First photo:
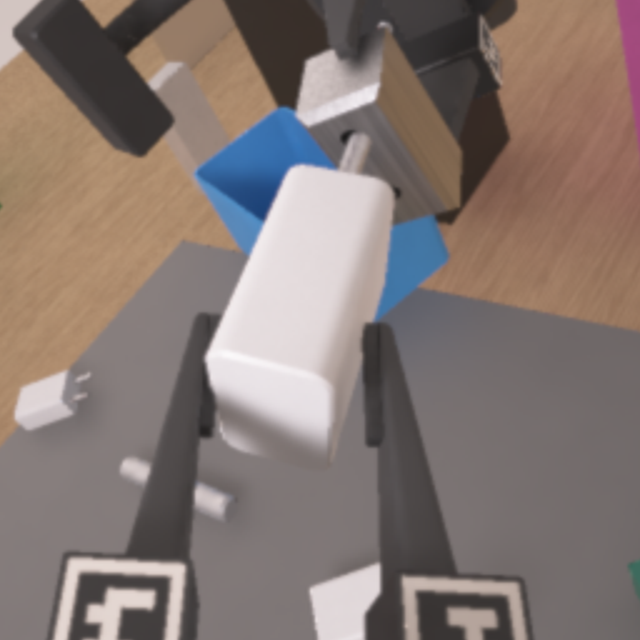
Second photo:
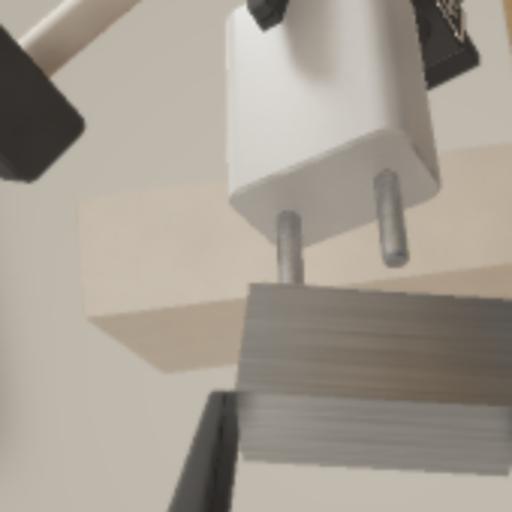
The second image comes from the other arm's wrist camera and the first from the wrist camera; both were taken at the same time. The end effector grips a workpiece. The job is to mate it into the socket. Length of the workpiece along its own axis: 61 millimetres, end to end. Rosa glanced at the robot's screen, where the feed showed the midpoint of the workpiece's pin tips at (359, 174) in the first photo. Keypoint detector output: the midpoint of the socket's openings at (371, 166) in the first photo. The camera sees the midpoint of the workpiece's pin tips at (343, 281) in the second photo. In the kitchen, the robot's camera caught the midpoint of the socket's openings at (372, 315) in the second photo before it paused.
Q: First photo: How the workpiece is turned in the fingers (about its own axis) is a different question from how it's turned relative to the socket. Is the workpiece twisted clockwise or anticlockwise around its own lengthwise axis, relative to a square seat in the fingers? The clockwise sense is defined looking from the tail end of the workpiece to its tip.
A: Anticlockwise
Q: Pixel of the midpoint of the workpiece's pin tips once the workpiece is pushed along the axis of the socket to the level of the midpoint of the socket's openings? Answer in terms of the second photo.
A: (341, 314)
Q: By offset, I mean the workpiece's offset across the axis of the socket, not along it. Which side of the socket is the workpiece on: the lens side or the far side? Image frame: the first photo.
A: the lens side
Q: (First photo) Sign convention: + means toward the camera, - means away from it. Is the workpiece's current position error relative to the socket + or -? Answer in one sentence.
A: The error is +.
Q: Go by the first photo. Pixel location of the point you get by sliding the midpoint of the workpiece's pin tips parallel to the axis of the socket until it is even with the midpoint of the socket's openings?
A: (361, 152)
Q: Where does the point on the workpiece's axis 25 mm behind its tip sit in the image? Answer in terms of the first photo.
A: (328, 260)
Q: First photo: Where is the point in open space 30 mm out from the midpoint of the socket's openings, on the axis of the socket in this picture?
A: (360, 274)
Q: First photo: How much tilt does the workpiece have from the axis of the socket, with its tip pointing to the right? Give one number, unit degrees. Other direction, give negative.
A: 9
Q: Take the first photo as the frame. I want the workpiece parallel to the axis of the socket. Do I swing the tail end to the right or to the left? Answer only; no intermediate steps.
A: Right
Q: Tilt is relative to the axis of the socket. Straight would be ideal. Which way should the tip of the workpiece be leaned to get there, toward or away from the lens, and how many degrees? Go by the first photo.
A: Toward the lens, 3°
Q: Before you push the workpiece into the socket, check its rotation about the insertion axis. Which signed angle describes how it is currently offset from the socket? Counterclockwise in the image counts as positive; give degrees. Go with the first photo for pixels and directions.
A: -31°
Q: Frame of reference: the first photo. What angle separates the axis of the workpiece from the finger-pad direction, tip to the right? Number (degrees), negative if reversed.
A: 16
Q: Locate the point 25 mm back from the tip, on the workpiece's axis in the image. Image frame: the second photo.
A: (332, 161)
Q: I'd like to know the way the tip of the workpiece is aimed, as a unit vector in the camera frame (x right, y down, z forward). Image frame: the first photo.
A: [0.32, -0.75, 0.58]
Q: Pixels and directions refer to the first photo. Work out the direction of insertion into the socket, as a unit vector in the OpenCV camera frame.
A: [0.16, -0.81, 0.57]
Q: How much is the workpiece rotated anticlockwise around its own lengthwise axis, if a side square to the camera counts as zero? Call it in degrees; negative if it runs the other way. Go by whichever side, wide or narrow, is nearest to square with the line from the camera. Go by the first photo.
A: 12
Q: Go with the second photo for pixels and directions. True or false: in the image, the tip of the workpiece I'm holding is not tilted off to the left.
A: True
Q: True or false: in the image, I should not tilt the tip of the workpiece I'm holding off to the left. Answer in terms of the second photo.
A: False
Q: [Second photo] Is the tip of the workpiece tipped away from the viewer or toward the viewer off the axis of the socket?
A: Away
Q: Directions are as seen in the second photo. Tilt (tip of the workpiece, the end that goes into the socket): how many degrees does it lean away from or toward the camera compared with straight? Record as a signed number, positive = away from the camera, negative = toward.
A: 6°
